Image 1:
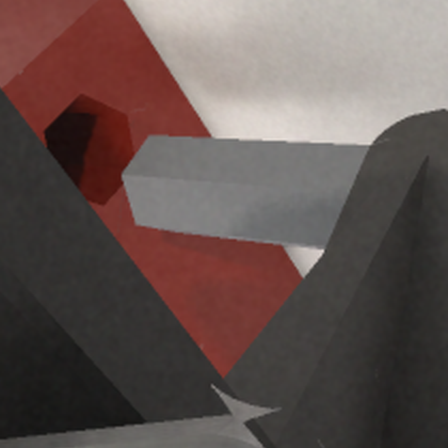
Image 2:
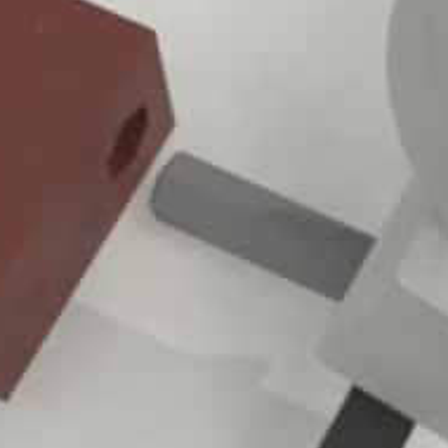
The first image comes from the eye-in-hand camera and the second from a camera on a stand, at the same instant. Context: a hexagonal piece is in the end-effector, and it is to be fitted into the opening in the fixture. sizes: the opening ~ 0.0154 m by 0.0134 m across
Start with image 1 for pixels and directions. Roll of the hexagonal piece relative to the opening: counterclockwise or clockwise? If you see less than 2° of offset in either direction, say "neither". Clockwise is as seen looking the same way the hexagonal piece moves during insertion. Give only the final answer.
counterclockwise
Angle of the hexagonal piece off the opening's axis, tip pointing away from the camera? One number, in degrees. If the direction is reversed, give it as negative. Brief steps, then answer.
Tip at (158, 184)
20 mm back along its center line: (270, 193)
If it were straight, that would be at (270, 193)
The difference has a component of 0.0 px closer to the camera
At about 5.69 px/mm, that's 0.0 / 5.69 = 0.0 mm
Its rear end leans asin(0.0 / 20) = 0° that way
=> 0
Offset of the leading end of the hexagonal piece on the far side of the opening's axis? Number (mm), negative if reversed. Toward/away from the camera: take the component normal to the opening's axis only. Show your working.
Image 1: tip at (158, 184), opening at (92, 150)
Image 2: tip at (164, 183), opening at (128, 142)
Let g be the gap along the axis, d the offset away from image 1's camera, and s the offset downward in image 1
s ≈ 3.8 mm
In image 1 it looks 8.2 mm out along the axis: 0.6 g + 0.8 d - 0.02 s = 8.2
In image 2 it looks 8.9 mm out along the axis: 0.95 g + 0.13 d - 0.29 s = 8.9
Solving: g = 10.2 mm, d = 2.7 mm
=> 2.7
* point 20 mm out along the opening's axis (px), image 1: (196, 157)
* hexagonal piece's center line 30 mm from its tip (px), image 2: (313, 250)
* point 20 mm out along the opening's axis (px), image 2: (225, 185)
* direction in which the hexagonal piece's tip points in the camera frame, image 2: [-0.90, -0.38, 0.22]
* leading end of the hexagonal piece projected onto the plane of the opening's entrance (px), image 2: (115, 160)
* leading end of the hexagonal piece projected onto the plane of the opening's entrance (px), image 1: (108, 180)
